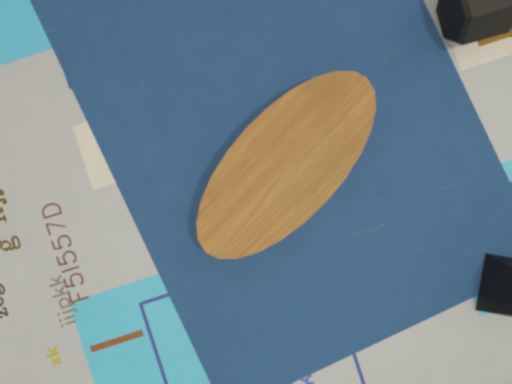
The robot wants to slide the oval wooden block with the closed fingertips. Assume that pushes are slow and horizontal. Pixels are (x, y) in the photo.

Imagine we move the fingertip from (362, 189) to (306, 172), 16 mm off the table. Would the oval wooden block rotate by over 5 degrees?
No
